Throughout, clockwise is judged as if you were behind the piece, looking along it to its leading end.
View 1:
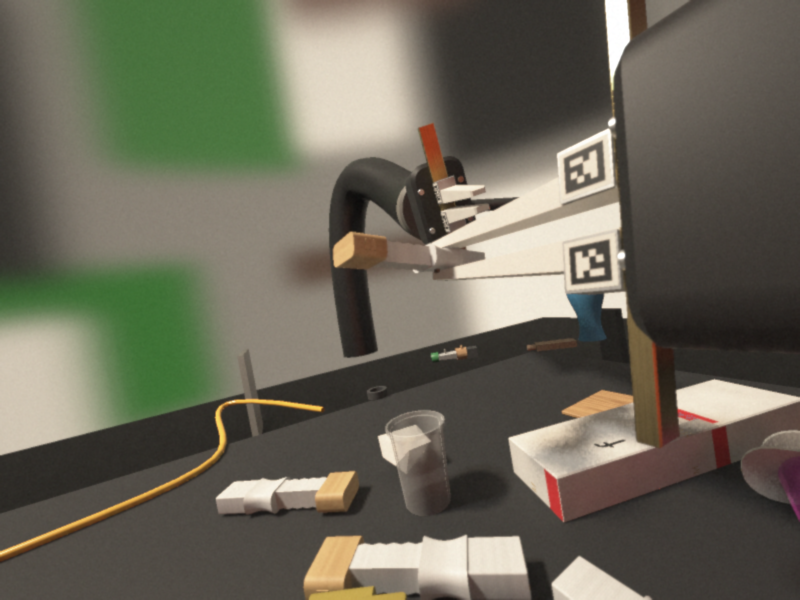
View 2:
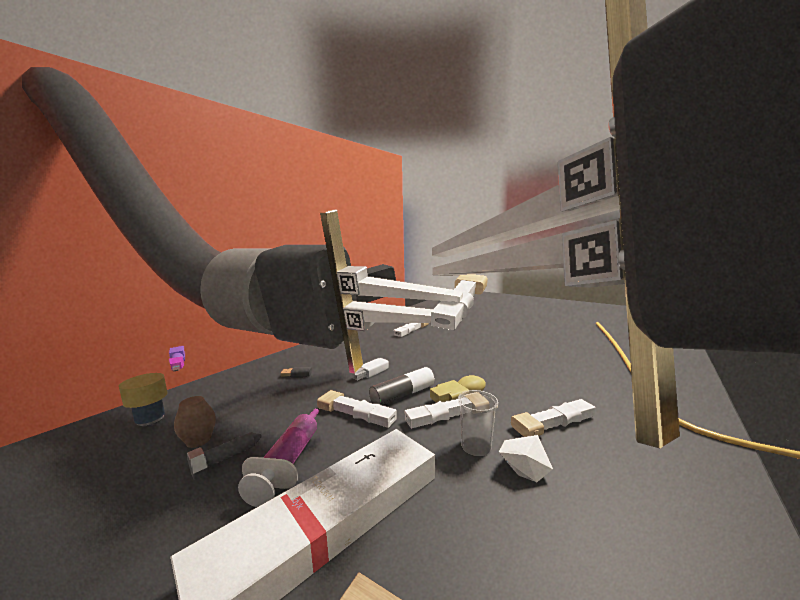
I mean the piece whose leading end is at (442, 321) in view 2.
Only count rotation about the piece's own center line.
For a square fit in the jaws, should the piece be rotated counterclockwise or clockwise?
clockwise
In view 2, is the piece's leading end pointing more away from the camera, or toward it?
toward
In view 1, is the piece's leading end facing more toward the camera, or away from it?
away
